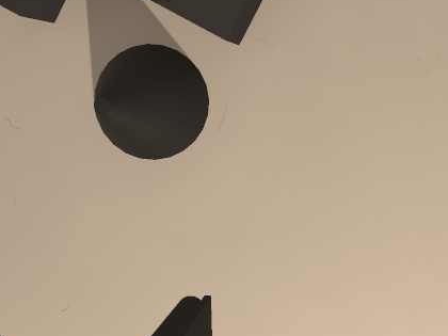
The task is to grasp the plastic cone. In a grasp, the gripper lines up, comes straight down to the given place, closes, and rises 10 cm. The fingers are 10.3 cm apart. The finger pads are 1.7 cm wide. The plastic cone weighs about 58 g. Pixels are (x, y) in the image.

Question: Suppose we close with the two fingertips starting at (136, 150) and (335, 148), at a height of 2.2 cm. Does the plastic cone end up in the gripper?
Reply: No.
